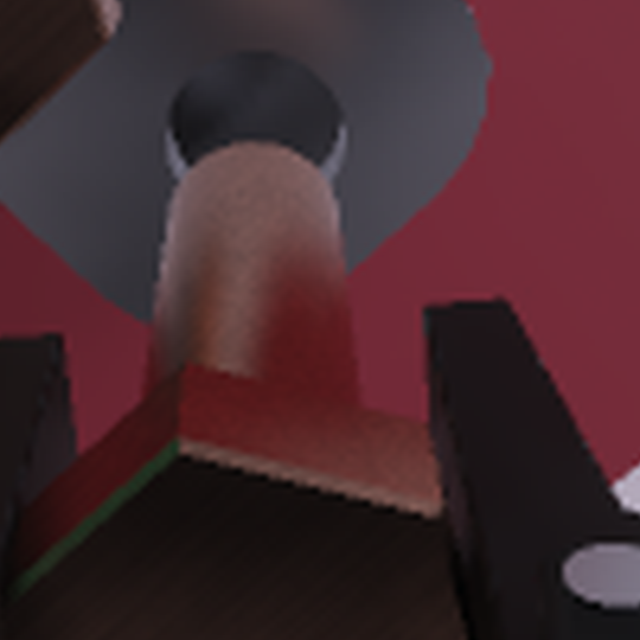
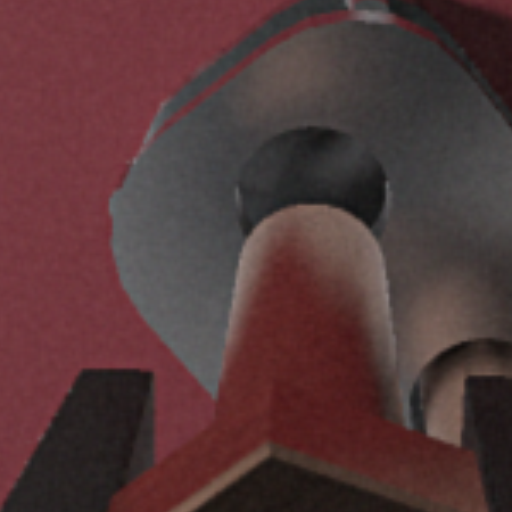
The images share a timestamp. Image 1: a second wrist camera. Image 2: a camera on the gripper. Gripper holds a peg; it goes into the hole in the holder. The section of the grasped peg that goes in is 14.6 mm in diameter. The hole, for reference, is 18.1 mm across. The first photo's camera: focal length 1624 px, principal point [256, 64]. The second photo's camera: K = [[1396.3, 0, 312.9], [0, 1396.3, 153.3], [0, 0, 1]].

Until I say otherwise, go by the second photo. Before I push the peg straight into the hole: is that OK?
Yes. It's lined up and straight, so slide it straight in.
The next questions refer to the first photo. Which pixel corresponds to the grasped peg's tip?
[253, 223]
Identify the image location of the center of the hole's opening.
[255, 137]
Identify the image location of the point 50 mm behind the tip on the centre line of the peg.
[248, 543]
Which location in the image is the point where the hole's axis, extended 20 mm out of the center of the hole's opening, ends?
[254, 208]
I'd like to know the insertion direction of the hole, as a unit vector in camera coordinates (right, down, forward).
[0.00, -0.27, 0.96]
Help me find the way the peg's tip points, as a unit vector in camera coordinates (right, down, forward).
[0.00, -0.27, 0.96]
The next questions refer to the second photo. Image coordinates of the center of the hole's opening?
[313, 202]
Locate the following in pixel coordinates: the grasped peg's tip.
[311, 274]
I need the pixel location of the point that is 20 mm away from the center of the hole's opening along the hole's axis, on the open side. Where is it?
[311, 260]
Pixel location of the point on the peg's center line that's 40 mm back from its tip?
[307, 468]
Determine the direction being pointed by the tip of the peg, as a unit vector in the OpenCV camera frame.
[0.01, -0.27, 0.96]
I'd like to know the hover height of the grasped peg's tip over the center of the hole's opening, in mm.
23.8 mm
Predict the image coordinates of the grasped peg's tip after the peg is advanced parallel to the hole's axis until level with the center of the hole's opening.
[312, 202]
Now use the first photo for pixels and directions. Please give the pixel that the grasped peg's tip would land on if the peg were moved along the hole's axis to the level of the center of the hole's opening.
[255, 137]
